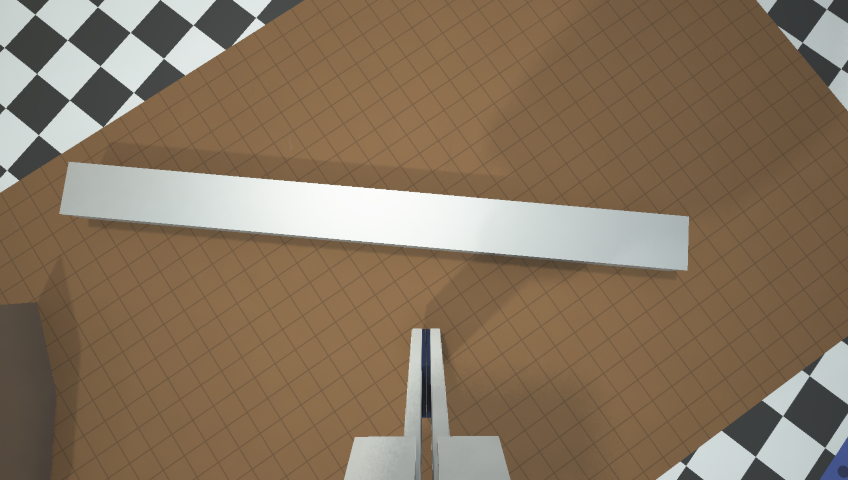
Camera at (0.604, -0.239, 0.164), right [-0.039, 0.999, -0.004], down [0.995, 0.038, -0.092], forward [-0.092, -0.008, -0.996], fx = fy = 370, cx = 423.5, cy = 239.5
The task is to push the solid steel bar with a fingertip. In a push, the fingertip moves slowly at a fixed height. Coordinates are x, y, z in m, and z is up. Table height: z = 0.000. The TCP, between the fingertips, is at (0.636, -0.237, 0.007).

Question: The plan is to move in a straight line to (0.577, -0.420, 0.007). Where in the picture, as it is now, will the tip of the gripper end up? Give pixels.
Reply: (8, 194)

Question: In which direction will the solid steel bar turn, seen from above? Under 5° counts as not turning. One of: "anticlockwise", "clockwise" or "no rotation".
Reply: no rotation
